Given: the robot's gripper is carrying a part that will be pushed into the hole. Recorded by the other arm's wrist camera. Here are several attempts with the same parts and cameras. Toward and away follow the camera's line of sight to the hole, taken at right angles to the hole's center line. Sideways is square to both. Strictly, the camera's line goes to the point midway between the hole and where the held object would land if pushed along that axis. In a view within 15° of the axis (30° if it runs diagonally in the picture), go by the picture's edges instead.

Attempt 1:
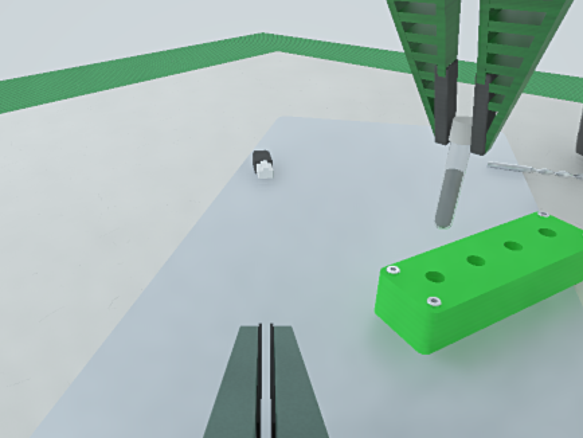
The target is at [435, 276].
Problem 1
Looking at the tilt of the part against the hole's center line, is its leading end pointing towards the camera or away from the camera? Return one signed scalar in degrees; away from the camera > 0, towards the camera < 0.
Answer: -1
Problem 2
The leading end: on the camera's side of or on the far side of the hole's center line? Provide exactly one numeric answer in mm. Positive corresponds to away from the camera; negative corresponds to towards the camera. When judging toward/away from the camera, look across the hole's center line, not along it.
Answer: 7
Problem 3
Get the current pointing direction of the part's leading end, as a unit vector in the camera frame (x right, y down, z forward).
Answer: [0.00, 0.84, 0.54]

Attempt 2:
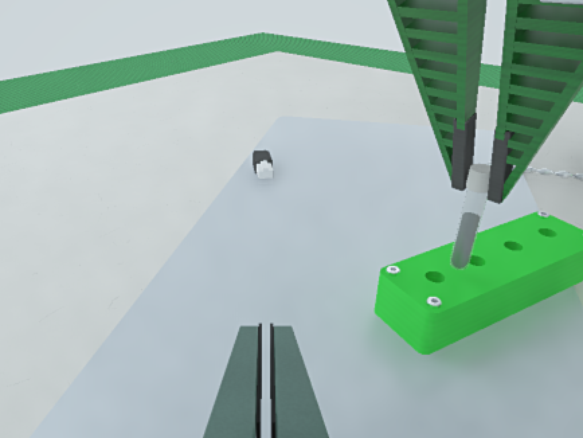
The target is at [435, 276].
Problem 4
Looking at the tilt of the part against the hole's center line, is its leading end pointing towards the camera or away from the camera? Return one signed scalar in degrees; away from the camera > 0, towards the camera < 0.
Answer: 0
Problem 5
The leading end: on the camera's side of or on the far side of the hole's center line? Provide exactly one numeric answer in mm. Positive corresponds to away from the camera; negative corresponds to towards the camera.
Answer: 5
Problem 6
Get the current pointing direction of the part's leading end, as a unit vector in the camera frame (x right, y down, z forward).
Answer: [0.01, 0.84, 0.55]

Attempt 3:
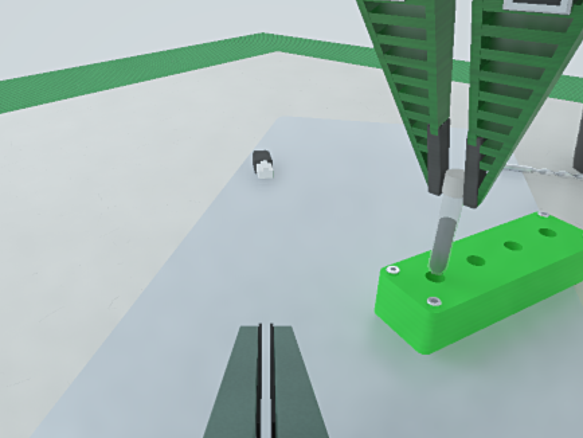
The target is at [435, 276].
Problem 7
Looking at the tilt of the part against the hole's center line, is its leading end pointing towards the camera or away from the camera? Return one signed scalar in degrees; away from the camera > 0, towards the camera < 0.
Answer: 0
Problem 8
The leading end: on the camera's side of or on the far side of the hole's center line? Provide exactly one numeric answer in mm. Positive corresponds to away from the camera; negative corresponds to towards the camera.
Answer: 0
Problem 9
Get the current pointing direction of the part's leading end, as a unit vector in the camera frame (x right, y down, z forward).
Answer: [0.01, 0.84, 0.55]

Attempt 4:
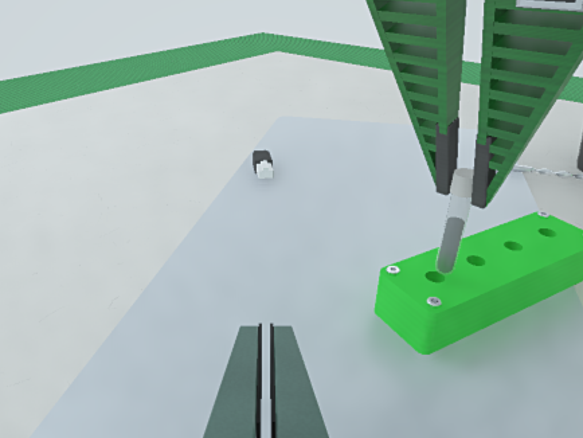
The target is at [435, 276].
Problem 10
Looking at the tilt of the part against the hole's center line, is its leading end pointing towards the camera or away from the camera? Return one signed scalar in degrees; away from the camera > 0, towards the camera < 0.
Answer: 0
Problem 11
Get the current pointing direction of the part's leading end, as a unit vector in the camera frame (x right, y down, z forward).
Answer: [0.01, 0.84, 0.55]

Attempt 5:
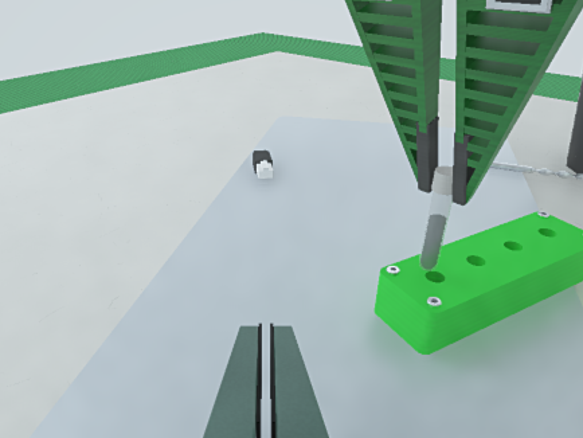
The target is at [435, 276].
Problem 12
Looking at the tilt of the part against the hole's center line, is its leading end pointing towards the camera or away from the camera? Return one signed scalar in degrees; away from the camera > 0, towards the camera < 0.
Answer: 0
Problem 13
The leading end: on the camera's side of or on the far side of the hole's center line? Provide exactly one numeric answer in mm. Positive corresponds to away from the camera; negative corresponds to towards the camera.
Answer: 1
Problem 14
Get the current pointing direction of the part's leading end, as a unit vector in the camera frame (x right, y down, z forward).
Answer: [0.01, 0.84, 0.55]

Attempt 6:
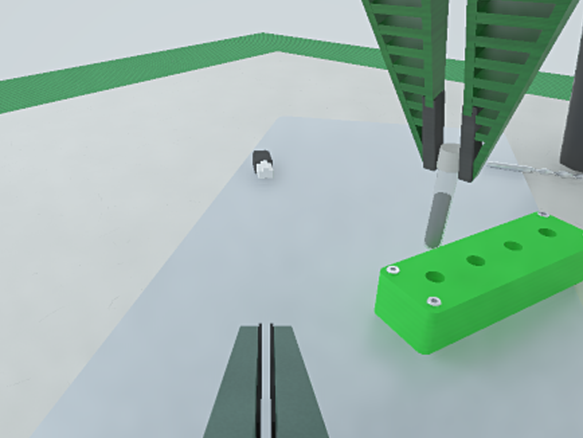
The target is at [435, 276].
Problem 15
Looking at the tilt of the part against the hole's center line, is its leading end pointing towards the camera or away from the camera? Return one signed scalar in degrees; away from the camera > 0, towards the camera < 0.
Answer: 3
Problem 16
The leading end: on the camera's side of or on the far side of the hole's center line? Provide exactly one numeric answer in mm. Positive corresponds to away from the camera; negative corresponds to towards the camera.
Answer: 6
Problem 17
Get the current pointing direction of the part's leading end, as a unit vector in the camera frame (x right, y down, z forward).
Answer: [0.02, 0.81, 0.59]
